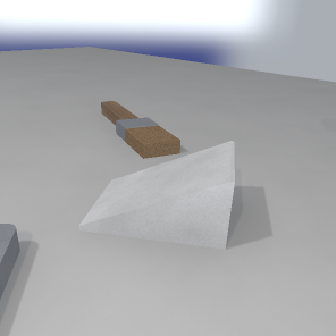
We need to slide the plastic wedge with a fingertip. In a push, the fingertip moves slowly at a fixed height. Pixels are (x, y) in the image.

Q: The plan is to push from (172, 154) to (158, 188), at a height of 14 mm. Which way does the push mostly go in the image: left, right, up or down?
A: down

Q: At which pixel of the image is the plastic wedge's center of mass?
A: (179, 194)

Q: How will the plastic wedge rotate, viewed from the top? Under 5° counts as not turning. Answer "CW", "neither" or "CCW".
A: CCW
